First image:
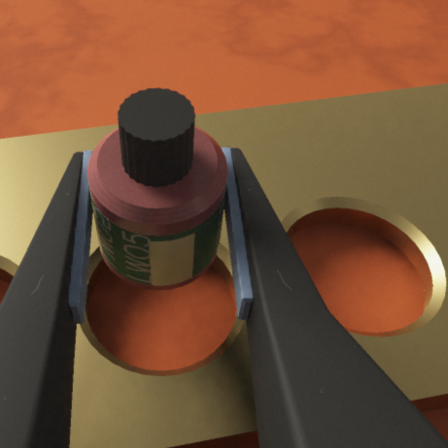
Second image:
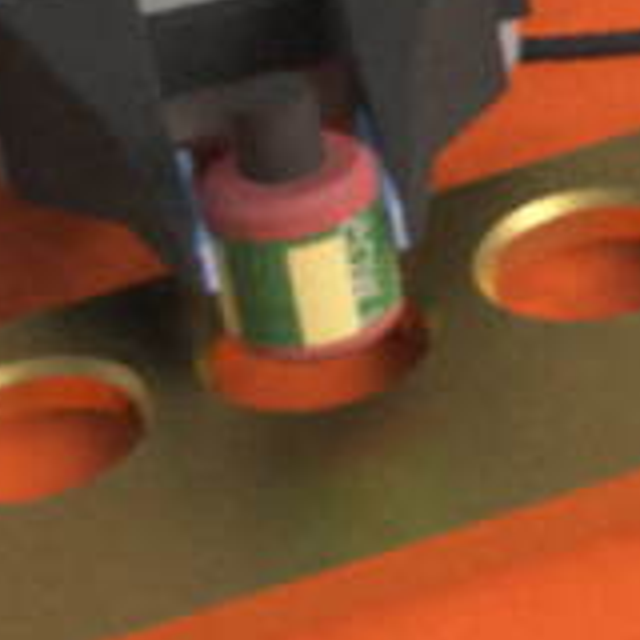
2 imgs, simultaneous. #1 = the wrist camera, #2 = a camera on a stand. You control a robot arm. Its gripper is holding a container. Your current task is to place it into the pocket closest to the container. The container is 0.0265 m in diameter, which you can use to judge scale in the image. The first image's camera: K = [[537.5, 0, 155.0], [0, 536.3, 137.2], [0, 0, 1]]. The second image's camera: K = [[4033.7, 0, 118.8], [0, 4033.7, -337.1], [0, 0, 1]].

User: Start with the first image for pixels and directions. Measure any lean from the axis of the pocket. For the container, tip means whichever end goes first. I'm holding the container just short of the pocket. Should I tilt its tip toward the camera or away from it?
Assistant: Toward the camera.
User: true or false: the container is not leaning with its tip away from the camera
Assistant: false
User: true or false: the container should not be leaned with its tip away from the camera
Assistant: true
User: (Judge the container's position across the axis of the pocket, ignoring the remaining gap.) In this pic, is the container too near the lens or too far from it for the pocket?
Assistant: Too far
